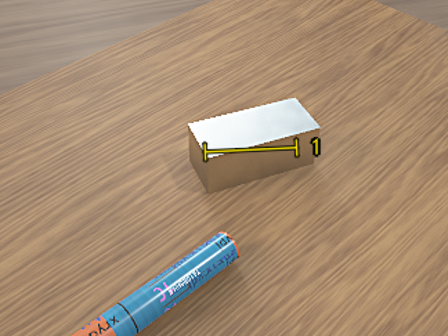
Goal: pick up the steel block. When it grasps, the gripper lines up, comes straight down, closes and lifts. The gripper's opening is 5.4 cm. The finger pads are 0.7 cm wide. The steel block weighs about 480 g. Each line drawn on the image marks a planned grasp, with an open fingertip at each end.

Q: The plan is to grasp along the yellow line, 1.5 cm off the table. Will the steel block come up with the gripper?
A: No
